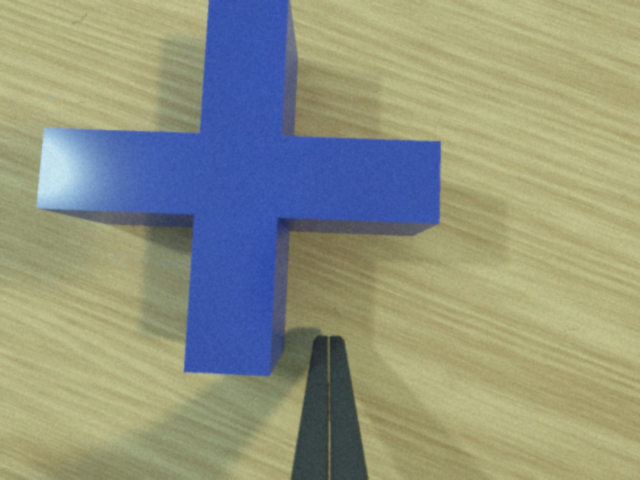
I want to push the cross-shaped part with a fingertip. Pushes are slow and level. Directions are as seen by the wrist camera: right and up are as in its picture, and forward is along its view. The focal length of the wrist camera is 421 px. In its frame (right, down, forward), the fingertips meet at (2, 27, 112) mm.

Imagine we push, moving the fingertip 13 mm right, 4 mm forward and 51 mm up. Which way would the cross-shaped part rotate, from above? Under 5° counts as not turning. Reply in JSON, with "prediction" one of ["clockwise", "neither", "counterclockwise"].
{"prediction": "counterclockwise"}
